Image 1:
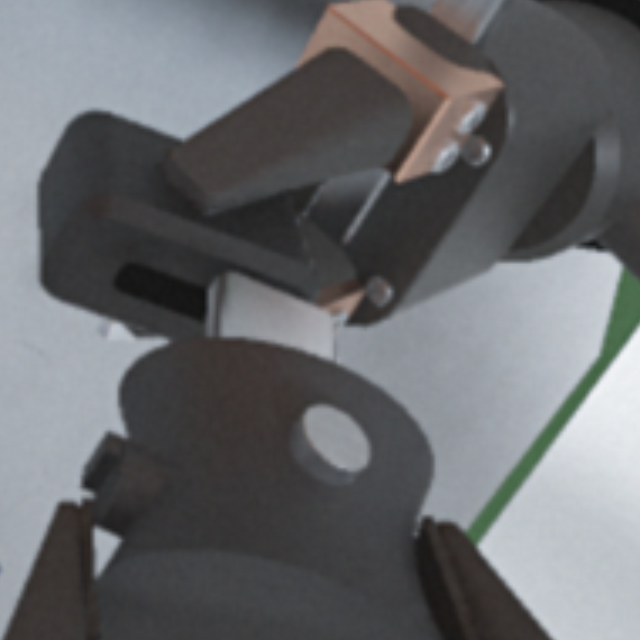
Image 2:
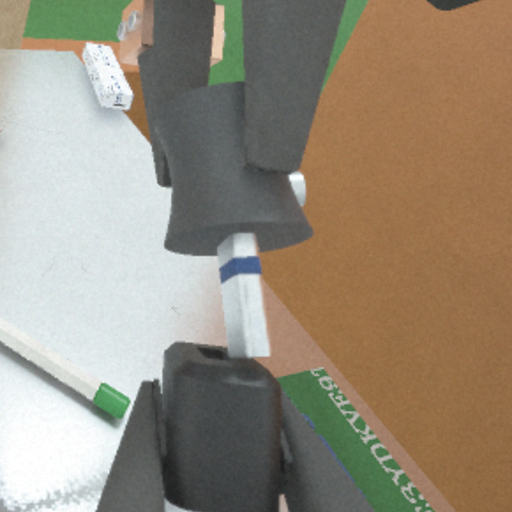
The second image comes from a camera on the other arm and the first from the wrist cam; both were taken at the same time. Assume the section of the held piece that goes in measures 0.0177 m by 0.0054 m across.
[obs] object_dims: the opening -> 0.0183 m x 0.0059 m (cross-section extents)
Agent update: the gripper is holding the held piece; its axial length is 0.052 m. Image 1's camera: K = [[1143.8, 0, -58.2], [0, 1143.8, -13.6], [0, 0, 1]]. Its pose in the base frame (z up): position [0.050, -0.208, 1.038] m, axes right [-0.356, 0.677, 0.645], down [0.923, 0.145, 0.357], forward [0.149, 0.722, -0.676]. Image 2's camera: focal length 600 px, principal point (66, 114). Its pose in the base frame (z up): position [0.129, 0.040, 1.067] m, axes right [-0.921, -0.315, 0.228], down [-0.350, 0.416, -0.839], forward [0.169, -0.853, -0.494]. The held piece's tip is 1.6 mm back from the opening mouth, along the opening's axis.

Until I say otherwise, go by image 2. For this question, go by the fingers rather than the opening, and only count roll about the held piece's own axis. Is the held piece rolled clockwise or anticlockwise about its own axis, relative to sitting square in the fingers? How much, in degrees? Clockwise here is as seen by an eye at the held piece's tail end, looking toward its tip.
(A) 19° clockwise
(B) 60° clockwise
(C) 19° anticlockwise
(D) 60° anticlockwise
A
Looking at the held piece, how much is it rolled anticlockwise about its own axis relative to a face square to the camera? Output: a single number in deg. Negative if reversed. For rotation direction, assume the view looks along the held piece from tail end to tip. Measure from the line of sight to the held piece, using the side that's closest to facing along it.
13
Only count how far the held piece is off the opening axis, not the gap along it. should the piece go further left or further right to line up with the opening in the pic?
further left
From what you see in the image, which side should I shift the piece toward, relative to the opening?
The left
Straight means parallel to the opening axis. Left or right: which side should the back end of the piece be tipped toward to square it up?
Right
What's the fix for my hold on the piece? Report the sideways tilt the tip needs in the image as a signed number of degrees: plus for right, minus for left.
-9°
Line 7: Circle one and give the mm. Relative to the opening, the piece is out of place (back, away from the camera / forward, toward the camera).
Forward, toward the camera, 11.3 mm
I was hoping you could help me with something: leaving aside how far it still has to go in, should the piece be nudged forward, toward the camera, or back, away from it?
back
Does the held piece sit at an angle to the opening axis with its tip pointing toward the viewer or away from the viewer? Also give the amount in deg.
toward, 7°
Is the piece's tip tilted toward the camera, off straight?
Yes.
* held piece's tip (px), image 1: (272, 303)
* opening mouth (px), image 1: (174, 294)
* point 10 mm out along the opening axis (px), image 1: (183, 344)
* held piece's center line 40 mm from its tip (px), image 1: (271, 558)
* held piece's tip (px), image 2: (249, 357)
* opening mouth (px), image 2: (213, 353)
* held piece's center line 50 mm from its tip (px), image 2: (221, 124)
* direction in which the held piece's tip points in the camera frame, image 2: [0.02, 0.92, -0.38]
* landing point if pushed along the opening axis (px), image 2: (249, 365)
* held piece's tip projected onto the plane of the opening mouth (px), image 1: (270, 296)
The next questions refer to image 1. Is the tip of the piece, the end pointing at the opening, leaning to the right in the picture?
Yes
